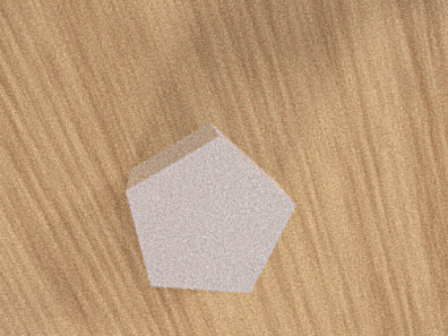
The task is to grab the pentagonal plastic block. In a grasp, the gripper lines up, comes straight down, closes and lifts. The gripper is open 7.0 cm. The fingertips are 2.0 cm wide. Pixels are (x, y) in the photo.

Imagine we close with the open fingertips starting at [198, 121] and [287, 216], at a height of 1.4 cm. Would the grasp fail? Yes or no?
No
